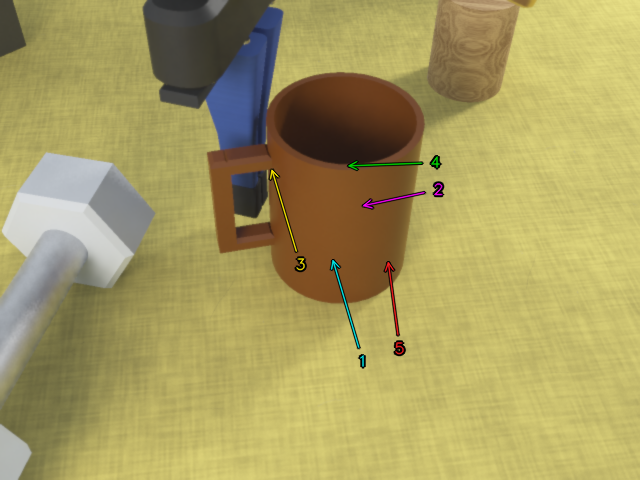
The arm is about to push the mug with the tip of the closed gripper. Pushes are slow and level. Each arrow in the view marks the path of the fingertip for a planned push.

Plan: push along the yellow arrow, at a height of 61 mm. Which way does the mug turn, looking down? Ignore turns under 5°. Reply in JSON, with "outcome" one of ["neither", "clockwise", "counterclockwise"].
{"outcome": "clockwise"}
